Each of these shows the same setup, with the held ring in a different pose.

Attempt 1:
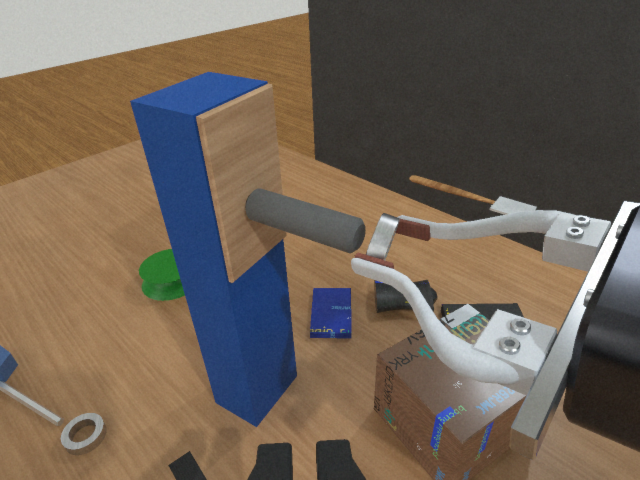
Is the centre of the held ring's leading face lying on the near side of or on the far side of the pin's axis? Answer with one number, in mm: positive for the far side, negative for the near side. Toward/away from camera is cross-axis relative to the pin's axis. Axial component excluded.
0
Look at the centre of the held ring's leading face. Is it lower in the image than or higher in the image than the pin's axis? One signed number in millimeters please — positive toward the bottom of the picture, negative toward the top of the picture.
0
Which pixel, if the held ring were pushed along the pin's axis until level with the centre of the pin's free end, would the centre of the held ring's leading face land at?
[359, 237]
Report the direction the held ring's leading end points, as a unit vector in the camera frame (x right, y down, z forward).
[-0.92, -0.35, 0.18]

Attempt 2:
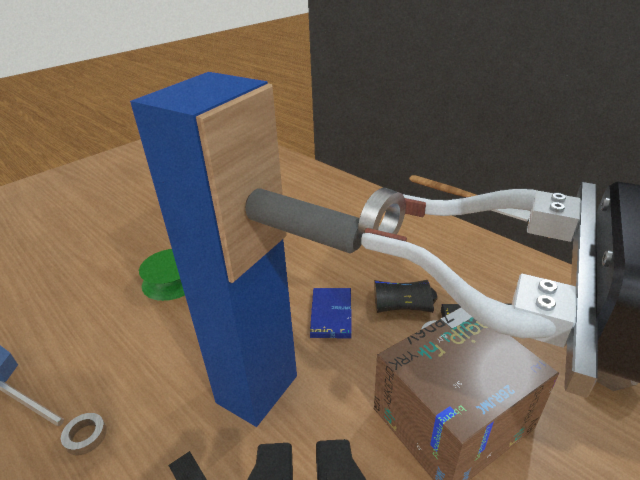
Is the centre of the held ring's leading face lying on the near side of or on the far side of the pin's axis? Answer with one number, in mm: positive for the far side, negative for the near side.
5
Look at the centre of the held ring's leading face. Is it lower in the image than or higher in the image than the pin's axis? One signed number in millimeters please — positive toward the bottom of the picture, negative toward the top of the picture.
-10
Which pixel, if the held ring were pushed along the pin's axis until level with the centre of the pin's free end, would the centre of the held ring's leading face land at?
[371, 214]
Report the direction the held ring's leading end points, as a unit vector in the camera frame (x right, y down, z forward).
[-0.76, -0.36, 0.54]

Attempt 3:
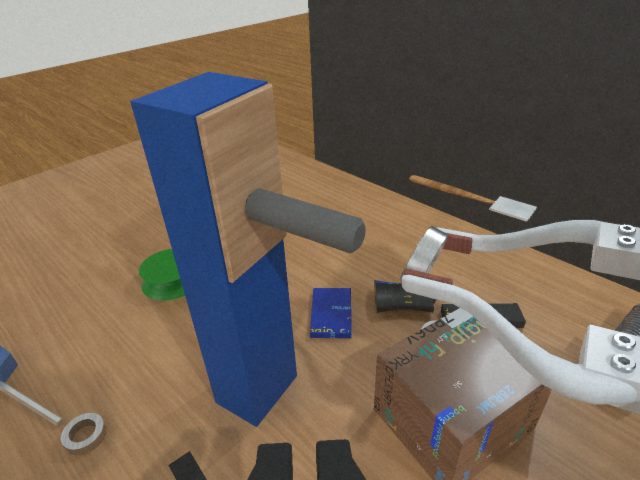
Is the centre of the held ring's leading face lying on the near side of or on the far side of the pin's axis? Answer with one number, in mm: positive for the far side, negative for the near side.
-3
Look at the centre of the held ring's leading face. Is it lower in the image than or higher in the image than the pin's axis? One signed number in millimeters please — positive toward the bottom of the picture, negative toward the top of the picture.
0
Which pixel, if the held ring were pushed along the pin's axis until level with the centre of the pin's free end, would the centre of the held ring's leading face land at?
[357, 235]
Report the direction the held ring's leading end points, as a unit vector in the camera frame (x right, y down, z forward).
[-0.83, -0.48, 0.29]

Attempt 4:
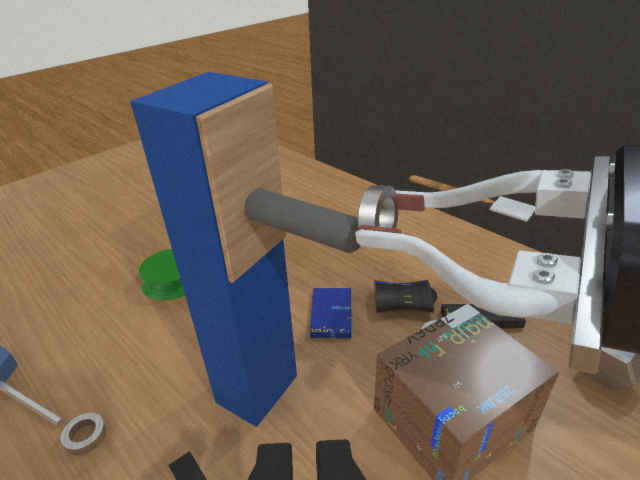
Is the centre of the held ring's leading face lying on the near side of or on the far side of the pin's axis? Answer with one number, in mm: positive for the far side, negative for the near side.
-1
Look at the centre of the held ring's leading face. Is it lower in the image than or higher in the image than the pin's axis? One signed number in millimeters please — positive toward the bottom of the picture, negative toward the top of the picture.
-10
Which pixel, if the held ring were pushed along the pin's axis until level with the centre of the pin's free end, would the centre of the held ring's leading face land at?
[365, 213]
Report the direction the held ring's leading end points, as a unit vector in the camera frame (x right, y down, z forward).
[-0.86, -0.11, 0.49]

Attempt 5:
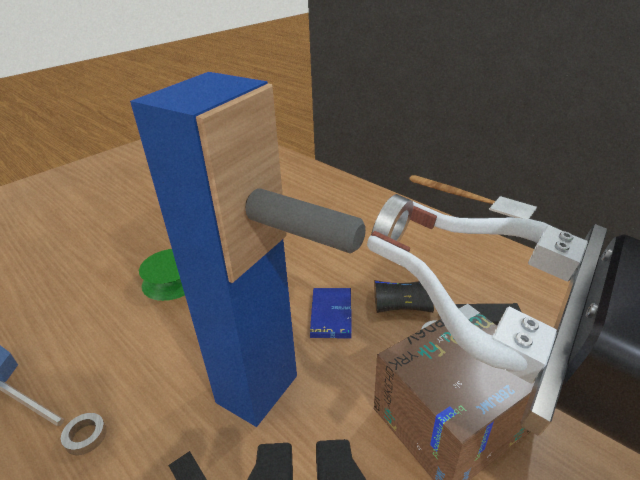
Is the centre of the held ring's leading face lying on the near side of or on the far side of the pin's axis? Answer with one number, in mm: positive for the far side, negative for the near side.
12
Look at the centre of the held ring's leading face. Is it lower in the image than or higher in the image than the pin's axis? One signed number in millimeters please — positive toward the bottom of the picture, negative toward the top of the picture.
-10
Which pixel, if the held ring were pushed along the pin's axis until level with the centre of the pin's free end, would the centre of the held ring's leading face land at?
[376, 218]
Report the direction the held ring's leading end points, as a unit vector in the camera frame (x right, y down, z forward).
[-0.82, -0.42, 0.38]

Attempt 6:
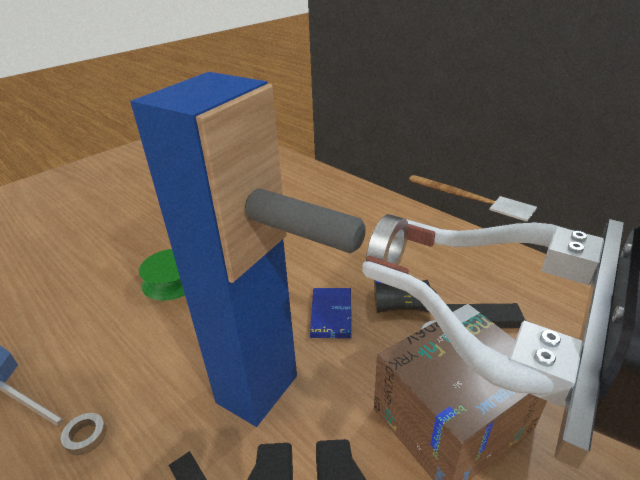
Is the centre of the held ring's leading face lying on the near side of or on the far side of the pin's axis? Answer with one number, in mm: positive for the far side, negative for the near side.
0
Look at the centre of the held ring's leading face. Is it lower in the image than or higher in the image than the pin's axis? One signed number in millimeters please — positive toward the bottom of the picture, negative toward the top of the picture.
0
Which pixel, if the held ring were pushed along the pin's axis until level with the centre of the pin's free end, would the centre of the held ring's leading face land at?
[359, 237]
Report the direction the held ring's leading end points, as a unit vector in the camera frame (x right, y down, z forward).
[-0.85, -0.29, 0.44]

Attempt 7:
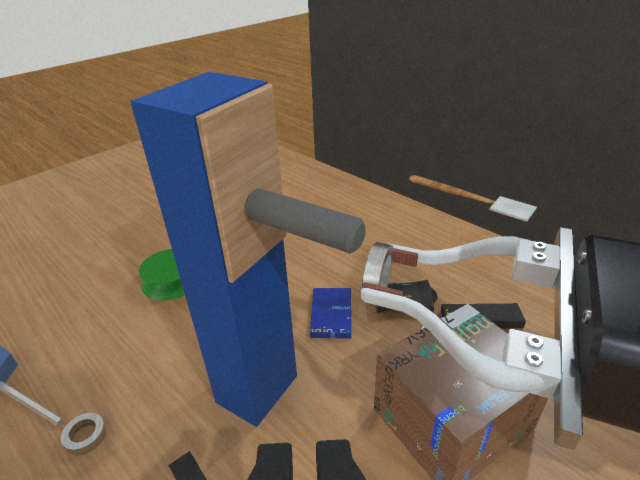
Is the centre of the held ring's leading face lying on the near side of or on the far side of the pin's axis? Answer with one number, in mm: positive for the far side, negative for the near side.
17
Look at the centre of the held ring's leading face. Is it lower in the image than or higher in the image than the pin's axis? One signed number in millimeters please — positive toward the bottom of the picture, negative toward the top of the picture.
11
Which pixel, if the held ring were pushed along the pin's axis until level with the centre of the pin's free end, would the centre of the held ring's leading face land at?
[364, 267]
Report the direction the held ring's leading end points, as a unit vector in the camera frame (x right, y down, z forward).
[-0.92, -0.20, 0.33]

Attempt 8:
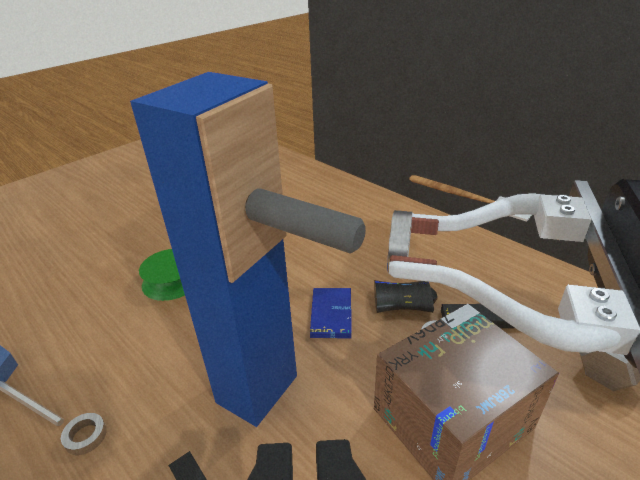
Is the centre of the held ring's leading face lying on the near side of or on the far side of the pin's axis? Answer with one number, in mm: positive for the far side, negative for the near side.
-2
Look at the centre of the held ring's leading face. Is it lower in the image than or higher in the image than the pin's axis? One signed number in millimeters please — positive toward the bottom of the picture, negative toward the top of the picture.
-2
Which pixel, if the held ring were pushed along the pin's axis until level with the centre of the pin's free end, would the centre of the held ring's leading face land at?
[358, 231]
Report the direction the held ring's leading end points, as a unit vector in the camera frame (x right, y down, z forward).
[-0.97, -0.10, 0.21]
